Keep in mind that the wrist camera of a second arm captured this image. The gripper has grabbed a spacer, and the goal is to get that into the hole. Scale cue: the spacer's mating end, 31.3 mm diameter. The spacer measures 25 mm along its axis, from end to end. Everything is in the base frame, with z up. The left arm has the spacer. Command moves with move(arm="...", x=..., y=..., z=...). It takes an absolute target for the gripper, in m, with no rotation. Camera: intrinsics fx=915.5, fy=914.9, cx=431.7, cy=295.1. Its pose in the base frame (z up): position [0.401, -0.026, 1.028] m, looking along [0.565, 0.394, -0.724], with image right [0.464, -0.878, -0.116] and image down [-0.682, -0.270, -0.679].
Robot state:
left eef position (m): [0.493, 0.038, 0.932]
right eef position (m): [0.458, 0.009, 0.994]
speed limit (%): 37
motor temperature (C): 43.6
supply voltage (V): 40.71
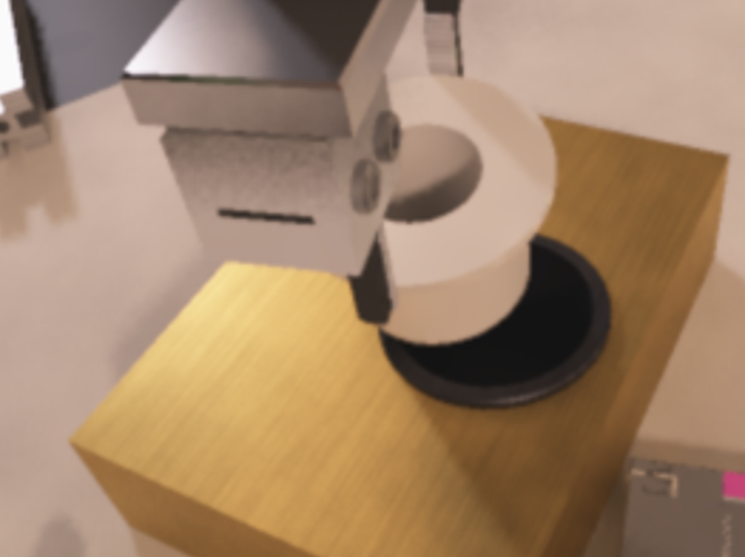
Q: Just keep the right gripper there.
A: move(arm="right", x=0.458, y=0.009, z=0.994)

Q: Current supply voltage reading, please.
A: 40.71 V

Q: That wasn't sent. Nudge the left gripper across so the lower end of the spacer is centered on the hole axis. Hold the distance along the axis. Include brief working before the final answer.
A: Now at [0.493, 0.038, 0.932]
Move by [-0.001, -0.010, 0.000]
x: 0.493 - 0.001 = 0.492
y: 0.038 - 0.010 = 0.028
z: 0.932 + 0.000 = 0.932
=> move(arm="left", x=0.492, y=0.028, z=0.932)
